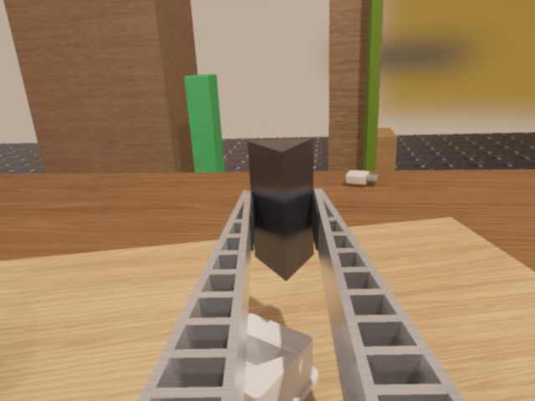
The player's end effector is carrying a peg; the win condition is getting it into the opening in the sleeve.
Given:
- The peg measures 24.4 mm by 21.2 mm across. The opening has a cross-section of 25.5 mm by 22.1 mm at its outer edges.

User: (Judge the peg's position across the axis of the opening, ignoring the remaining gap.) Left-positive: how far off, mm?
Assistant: -14.0 mm
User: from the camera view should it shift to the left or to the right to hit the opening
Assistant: to the left
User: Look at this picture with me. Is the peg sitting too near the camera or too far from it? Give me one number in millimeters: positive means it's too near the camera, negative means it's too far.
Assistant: -19.4 mm
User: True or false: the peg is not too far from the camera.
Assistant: False
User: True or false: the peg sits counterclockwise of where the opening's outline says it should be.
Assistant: True.
